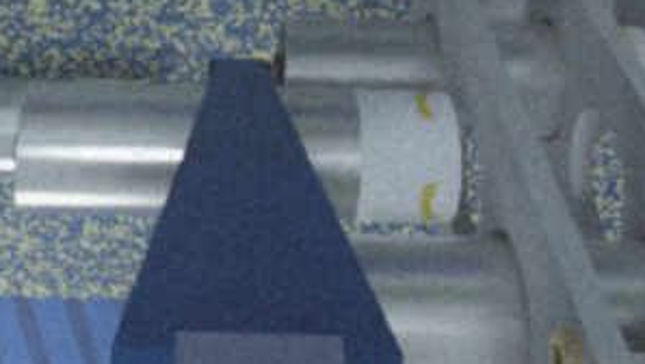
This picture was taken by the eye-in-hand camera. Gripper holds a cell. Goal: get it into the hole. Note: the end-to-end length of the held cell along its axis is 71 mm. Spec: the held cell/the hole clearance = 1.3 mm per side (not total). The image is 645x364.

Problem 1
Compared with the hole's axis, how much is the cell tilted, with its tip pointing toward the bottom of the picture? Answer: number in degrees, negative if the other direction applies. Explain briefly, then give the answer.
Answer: Tip at [446, 156]
50 mm back along its center line: [146, 149]
If it were straight, that would be at [146, 148]
The difference has a component of 0.2 px toward the bottom of the picture
At about 6.32 px/mm, that's 0.2 / 6.32 = 0.0 mm
Its tail end leans asin(0.0 / 50) = 0° that way
Answer: 0

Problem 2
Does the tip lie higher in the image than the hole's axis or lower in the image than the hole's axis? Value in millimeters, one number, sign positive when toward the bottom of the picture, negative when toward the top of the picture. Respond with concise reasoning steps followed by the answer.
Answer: Tip at [446, 156], hole at [461, 177]
Gap along the axis ≈ 2.7 mm
Pushed straight in, it lands at [462, 156]
Its miss has a component of 21.3 px toward the top of the picture
Scale that way ≈ 6.29 px/mm
Offset = 21.3 / 6.29 = 3.4 mm
Answer: -3.4

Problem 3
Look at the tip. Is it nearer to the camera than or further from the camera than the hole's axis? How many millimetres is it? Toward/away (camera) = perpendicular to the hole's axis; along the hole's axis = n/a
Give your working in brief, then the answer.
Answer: Tip at [446, 156], hole at [461, 177]
Gap along the axis ≈ 2.7 mm
Pushed straight in, it lands at [462, 156]
Its miss has a component of 2.4 px nearer to the camera
Scale that way ≈ 1.5 px/mm
Offset = 2.4 / 1.5 = 1.6 mm
Answer: nearer, 1.6 mm

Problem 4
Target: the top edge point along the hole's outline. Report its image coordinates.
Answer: [458, 104]

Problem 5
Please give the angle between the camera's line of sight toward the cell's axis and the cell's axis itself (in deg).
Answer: 77 degrees

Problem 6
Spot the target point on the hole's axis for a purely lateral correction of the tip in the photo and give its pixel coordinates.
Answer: [445, 177]

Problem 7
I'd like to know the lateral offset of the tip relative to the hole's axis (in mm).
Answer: 3.7 mm
